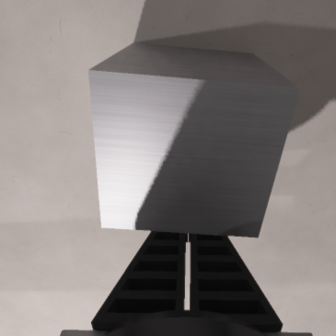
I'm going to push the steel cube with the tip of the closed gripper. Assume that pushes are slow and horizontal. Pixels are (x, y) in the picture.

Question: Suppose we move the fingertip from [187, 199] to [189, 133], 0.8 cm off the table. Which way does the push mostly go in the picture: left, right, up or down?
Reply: up

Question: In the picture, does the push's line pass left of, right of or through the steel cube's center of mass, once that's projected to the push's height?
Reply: Through it

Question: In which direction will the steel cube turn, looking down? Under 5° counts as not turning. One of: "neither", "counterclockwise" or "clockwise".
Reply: neither
